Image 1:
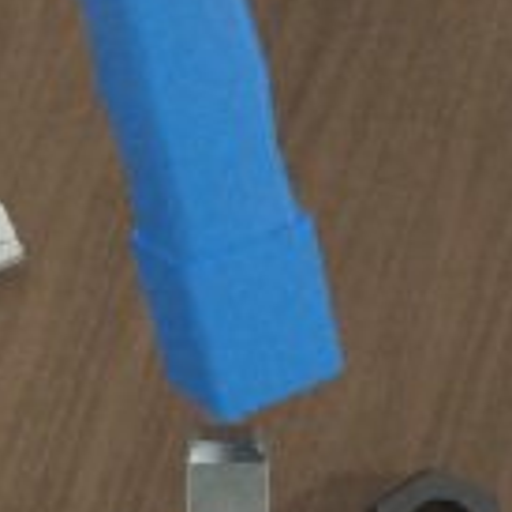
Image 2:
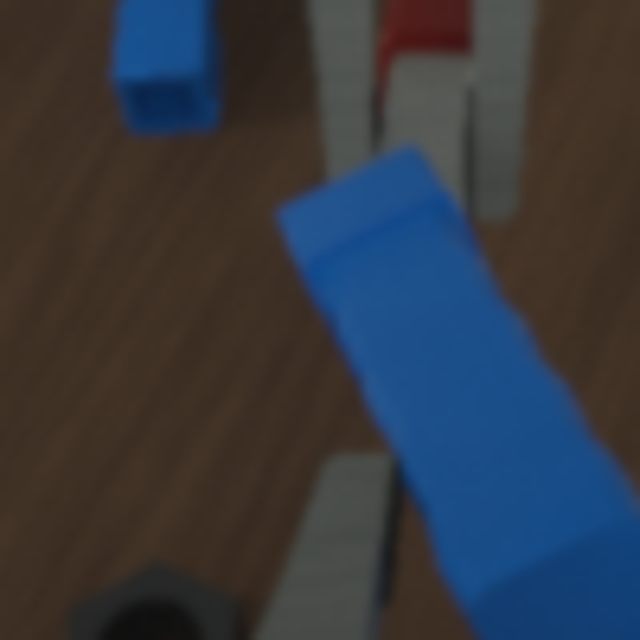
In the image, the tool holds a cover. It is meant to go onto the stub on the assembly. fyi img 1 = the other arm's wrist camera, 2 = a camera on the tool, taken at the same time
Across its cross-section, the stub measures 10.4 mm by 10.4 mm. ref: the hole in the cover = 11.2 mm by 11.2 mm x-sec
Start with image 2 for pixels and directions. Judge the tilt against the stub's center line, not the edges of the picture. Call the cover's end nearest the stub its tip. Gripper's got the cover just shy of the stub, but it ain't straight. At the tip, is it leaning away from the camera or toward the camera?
Away
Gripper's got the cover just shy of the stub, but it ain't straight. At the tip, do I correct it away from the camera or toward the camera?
Toward
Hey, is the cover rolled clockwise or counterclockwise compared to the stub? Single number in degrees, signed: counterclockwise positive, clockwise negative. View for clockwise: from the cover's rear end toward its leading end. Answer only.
+24
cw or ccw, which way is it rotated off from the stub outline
ccw
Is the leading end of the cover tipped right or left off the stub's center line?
Left
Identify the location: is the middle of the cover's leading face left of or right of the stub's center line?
Left
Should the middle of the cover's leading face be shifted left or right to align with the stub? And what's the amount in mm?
Right, 4 mm
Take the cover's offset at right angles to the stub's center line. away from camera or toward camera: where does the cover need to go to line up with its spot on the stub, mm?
away from camera, 4 mm
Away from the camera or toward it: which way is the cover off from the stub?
toward
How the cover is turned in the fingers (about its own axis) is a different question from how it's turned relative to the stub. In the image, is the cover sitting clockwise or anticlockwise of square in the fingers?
anticlockwise
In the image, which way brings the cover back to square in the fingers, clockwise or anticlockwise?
clockwise
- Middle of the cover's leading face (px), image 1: [254, 375]
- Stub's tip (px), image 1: [227, 433]
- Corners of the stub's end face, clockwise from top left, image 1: [193, 421], [262, 421], [263, 445], [192, 445]
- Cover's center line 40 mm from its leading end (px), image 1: [172, 42]
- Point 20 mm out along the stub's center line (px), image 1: [227, 275]
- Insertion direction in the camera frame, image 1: [0.00, 0.94, 0.35]
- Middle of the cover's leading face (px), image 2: [379, 241]
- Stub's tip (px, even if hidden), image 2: [413, 245]
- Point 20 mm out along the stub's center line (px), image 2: [402, 329]
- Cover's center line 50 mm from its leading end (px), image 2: [469, 407]
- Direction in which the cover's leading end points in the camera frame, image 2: [-0.23, -0.29, 0.93]
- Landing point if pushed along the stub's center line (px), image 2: [384, 206]
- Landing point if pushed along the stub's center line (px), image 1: [253, 446]
